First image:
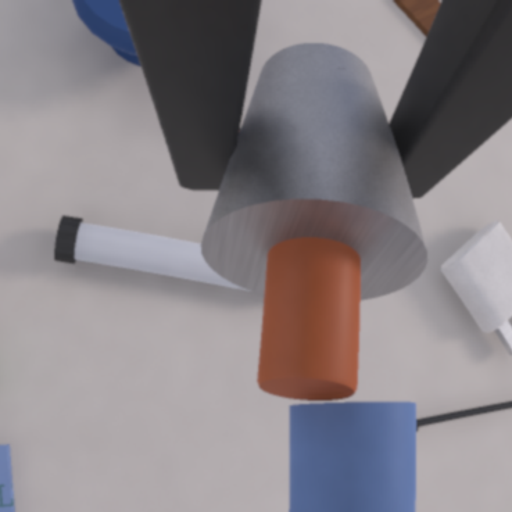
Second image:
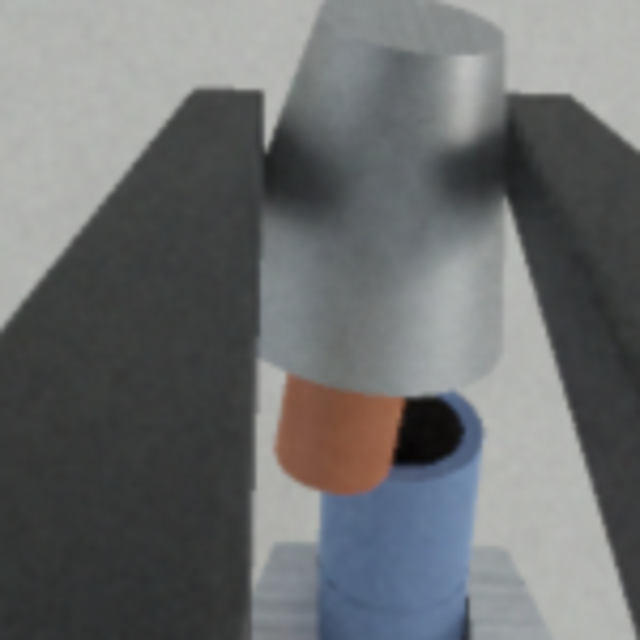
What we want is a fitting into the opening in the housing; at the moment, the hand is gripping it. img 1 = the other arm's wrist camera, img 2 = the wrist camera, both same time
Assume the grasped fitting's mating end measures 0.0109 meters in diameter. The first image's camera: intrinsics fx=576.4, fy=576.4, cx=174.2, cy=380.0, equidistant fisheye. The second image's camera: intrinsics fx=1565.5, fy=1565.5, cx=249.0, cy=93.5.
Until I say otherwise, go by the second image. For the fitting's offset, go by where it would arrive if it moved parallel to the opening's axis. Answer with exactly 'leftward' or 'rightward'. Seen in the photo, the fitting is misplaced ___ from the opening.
leftward
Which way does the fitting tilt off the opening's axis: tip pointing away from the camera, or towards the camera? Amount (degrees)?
Towards, 8.9°
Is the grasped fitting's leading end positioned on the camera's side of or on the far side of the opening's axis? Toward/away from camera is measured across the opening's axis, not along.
Camera's side
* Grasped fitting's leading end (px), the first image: [306, 390]
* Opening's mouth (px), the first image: [352, 404]
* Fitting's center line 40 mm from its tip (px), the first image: [316, 100]
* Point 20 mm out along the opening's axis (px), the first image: [345, 244]
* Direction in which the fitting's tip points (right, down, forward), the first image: [-0.12, 0.97, -0.23]
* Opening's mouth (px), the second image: [403, 425]
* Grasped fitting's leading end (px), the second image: [330, 461]
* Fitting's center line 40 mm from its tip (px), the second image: [405, 60]
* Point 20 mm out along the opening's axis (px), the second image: [417, 256]
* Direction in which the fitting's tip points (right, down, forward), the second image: [-0.14, 0.93, 0.35]
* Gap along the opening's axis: 1.3 mm
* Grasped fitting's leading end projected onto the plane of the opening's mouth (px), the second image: [330, 471]
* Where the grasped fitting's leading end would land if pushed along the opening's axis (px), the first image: [306, 402]
